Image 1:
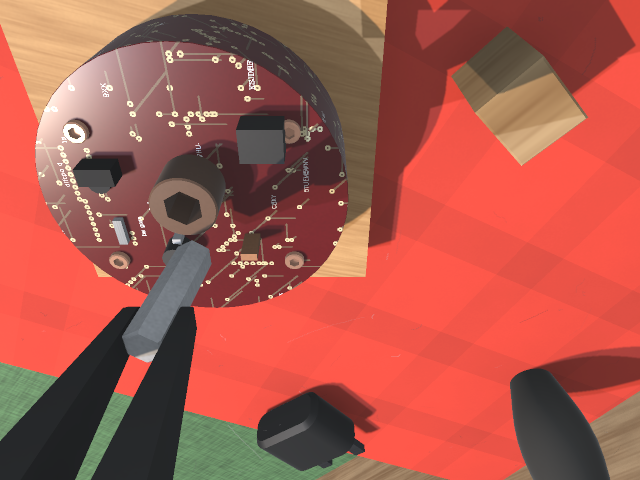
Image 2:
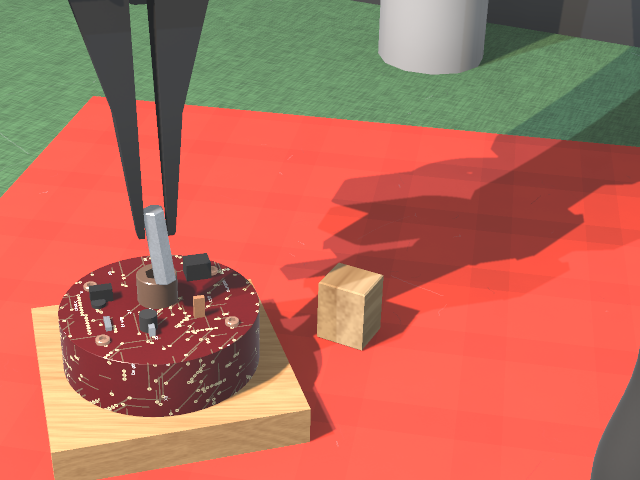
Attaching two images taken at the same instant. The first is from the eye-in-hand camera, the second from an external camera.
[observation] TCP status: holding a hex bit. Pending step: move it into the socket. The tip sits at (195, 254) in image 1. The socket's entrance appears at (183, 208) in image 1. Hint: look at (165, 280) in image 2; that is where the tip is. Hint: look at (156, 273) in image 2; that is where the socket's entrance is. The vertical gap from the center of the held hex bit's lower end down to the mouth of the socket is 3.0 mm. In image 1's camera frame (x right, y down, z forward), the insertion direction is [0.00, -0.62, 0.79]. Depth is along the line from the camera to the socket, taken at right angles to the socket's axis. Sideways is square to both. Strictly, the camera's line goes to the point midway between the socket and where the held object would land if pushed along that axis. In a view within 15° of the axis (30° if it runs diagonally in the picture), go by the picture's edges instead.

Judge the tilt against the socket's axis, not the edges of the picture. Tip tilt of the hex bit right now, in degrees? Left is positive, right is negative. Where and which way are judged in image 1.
-7.1°
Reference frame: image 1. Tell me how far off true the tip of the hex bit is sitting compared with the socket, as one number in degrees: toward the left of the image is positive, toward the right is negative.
-7.1°
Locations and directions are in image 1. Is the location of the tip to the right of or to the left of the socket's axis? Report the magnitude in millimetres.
6.1 mm right
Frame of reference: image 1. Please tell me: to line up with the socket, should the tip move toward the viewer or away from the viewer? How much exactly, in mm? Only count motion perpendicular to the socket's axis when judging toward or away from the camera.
9.2 mm toward
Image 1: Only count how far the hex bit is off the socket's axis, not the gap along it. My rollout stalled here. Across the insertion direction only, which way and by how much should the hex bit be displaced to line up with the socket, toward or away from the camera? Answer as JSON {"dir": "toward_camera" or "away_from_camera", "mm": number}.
{"dir": "toward_camera", "mm": 9.2}
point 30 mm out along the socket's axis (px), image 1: (145, 301)
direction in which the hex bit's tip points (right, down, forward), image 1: [0.11, -0.56, 0.82]
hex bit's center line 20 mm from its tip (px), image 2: (156, 234)
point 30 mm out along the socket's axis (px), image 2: (152, 205)
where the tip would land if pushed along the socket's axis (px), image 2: (165, 287)
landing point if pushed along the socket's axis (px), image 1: (198, 246)
